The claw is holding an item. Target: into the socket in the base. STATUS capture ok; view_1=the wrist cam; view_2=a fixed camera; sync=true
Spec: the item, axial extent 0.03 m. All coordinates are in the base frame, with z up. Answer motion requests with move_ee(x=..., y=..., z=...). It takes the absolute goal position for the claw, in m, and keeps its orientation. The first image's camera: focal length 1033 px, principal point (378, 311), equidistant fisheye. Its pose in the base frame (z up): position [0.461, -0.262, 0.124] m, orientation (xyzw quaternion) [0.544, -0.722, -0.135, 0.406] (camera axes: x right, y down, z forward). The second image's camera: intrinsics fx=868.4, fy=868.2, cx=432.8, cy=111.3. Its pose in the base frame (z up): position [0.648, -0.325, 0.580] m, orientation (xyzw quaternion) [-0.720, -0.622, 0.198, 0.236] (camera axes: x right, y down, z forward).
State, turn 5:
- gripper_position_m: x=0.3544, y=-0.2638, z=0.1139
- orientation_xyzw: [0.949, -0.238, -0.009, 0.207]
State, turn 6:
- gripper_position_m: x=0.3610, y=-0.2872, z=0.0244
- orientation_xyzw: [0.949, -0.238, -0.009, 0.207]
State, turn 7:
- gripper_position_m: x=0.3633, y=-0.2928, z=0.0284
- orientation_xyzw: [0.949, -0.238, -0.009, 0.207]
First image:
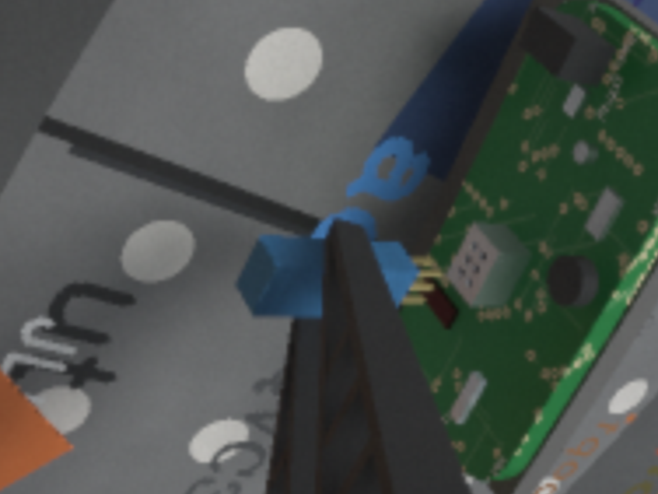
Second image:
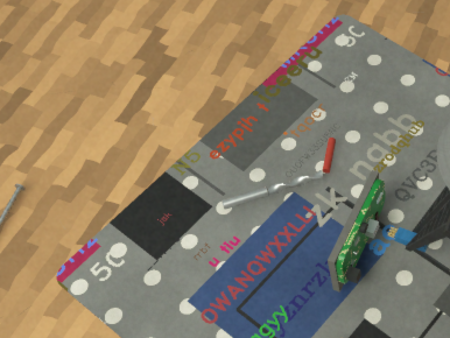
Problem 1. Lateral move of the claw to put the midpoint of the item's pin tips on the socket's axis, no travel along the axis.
move_ee(x=0.3642, y=-0.2933, z=0.0254)
